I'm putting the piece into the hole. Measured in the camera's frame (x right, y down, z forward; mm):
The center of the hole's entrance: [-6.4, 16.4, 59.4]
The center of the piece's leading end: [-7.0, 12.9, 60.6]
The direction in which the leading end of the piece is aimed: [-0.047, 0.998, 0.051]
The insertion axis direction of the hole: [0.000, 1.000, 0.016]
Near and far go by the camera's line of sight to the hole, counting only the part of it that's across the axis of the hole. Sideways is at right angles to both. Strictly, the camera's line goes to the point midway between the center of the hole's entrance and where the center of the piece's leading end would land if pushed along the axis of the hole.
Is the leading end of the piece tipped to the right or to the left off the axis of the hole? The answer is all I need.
left

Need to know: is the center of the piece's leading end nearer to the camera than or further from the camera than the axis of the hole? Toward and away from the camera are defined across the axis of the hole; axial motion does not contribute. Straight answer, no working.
further

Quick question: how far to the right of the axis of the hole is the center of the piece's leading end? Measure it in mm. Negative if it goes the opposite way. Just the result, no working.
-0.4

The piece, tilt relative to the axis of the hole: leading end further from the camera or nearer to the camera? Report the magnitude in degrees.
2 degrees further
